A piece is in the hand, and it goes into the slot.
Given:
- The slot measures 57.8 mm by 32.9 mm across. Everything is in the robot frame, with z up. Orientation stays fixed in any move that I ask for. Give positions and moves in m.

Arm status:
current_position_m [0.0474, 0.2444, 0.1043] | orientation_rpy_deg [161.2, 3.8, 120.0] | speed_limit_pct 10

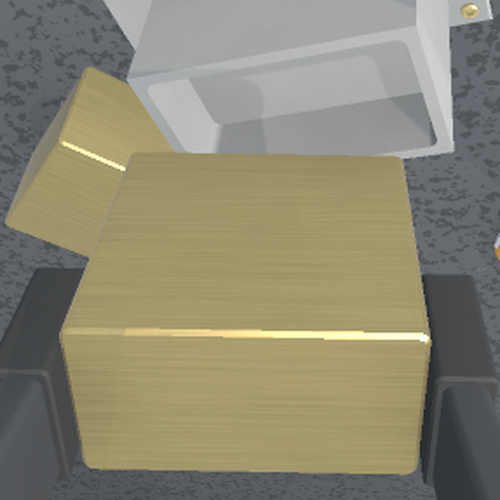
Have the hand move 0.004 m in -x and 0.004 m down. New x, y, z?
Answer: [0.0434, 0.2444, 0.1003]

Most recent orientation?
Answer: [161.2, 3.8, 120.0]
